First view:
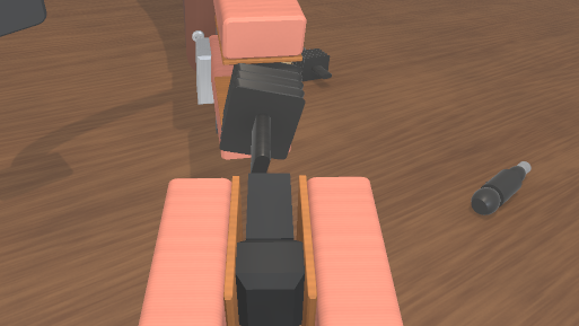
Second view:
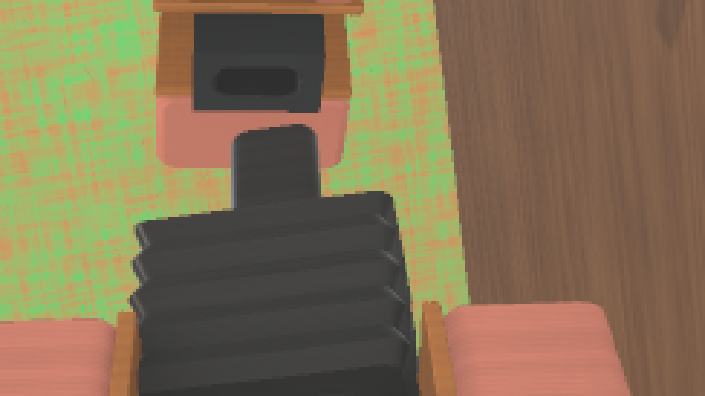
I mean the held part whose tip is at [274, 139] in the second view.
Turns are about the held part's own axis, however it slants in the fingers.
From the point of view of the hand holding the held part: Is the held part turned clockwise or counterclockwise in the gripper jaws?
Counterclockwise
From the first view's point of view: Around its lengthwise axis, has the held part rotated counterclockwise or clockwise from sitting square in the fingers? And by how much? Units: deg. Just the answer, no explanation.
Clockwise, 9 degrees
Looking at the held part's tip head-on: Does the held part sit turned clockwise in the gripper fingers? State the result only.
Yes
